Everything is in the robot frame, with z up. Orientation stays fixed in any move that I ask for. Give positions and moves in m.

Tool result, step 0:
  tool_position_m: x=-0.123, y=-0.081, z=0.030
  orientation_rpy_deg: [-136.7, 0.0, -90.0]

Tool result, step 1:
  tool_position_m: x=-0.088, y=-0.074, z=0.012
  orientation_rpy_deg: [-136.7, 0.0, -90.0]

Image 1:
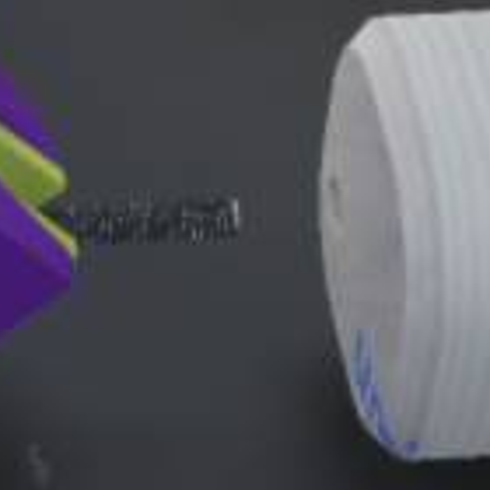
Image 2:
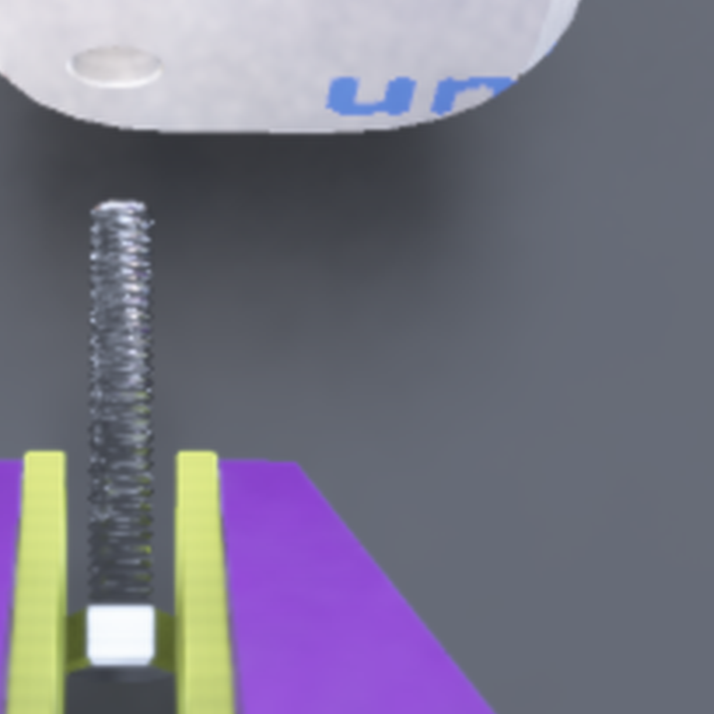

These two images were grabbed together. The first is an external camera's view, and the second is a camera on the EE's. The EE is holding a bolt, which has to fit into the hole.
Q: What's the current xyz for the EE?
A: x=-0.088, y=-0.074, z=0.012
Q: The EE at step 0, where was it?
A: x=-0.123, y=-0.081, z=0.030
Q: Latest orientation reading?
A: [-136.7, 0.0, -90.0]
